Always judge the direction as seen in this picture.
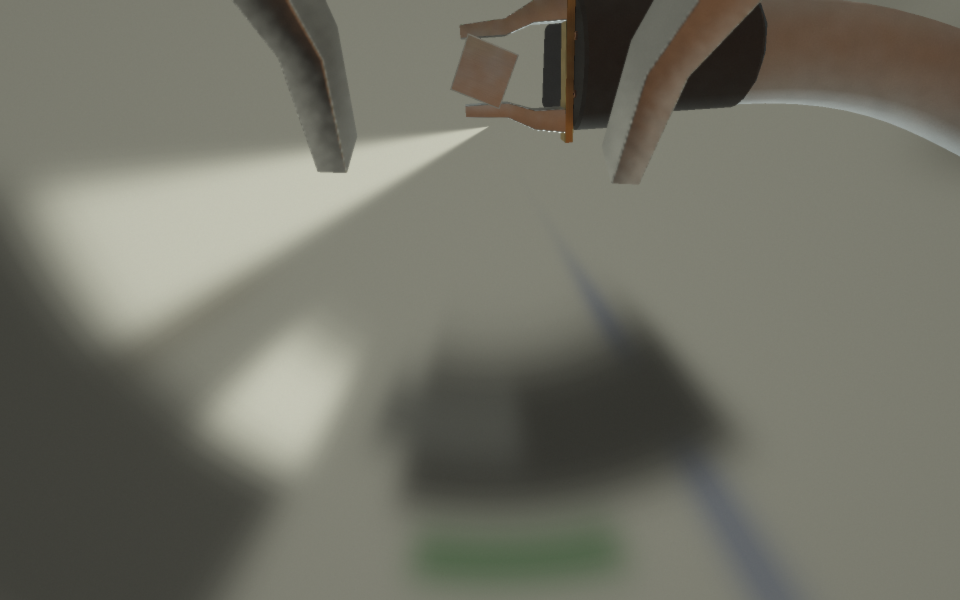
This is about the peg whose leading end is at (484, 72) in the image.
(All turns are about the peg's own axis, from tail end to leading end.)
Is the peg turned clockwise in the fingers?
Yes
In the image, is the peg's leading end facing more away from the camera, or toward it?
Toward
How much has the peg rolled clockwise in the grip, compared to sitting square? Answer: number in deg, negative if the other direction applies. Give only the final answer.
24
